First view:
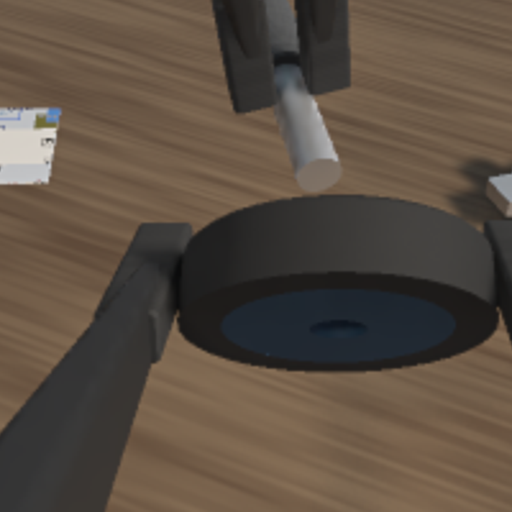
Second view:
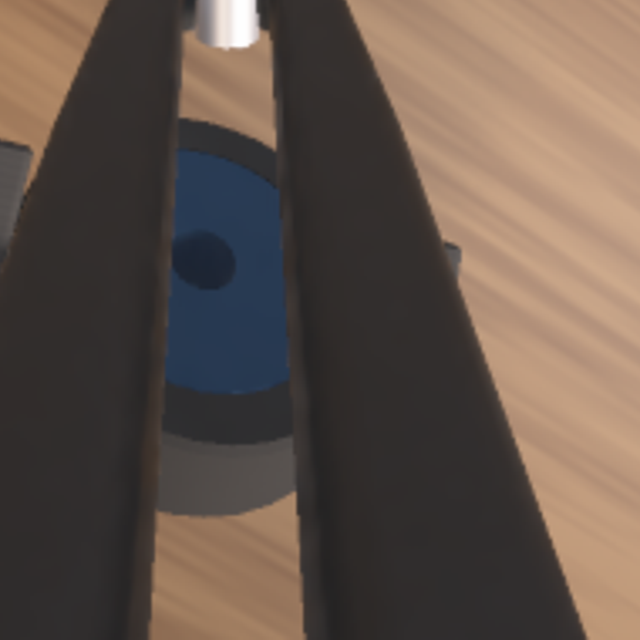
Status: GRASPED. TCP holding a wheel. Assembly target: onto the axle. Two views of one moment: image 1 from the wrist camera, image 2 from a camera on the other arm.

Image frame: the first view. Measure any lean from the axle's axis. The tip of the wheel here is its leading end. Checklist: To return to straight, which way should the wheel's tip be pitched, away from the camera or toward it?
The tip should be pitched 15° away from the camera.

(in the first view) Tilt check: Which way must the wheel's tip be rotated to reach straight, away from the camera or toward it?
The tip must be rotated 15° away from the camera.

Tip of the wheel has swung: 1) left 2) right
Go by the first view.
2

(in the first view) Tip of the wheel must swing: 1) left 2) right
1

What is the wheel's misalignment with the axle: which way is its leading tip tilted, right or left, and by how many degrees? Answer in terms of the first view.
Right, 19 degrees

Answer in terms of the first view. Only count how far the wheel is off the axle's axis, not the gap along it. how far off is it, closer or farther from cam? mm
closer, 8.5 mm

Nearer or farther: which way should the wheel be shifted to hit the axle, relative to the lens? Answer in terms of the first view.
Farther

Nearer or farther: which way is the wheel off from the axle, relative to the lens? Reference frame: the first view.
Nearer

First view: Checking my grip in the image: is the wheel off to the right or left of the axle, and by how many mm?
Left, 1.9 mm
